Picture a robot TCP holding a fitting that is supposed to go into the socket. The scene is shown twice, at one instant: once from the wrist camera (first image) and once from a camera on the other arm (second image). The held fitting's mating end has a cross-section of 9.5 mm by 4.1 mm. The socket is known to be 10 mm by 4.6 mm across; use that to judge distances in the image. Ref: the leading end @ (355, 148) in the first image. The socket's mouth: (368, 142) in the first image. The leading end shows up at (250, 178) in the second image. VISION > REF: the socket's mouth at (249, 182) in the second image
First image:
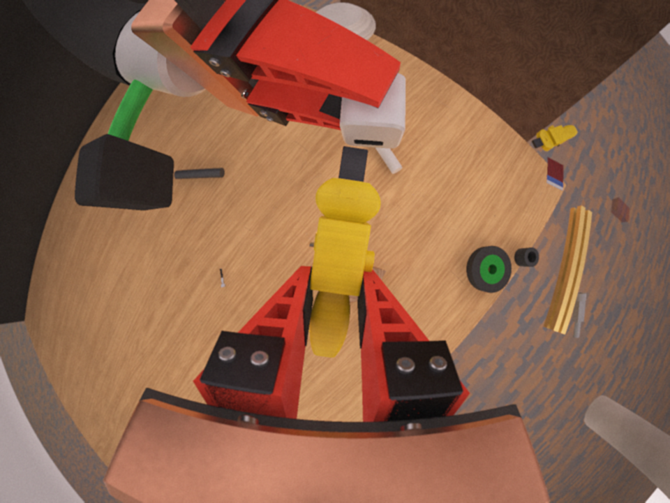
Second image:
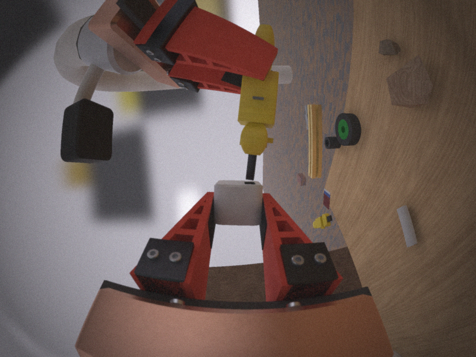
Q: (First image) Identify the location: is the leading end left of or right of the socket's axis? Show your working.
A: Leading end at (355, 148), socket at (368, 142)
Gap along the axis ≈ 2.9 mm
Pushed straight in, it lands at (356, 141)
Its miss has a component of 12.7 px left
Scale that way ≈ 2.64 px/mm
Offset = 12.7 / 2.64 = 4.8 mm
So: Left
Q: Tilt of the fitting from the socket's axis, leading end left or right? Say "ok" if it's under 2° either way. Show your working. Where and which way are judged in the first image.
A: Leading end at (355, 148)
50 mm back along its center line: (336, 276)
If it were straight, that would be at (344, 280)
The difference has a component of 9.3 px left
At about 2.59 px/mm, that's 9.3 / 2.59 = 3.6 mm
Its rear end leans asin(3.6 / 50) = 4° that way, so its leading end points right
So: Right
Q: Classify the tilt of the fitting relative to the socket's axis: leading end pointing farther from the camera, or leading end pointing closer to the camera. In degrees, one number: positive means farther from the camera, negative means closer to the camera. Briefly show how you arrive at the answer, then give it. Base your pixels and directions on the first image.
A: If it were straight, the fitting would be seen about 73° from end-on
It's seen about 78° from end-on
Its rear end leans 78 - 73 = 5° farther from the camera, so its leading end points closer to the camera
So: -5
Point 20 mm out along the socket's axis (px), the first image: (365, 193)
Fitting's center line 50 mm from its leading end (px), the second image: (260, 83)
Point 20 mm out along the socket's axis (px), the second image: (250, 145)
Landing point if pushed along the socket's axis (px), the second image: (249, 184)
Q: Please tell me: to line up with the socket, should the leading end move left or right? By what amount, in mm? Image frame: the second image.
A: Left, 0.1 mm
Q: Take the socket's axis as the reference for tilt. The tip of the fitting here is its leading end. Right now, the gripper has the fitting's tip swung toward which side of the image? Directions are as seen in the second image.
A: Left
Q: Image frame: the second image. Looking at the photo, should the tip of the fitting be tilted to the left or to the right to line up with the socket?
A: To the right.
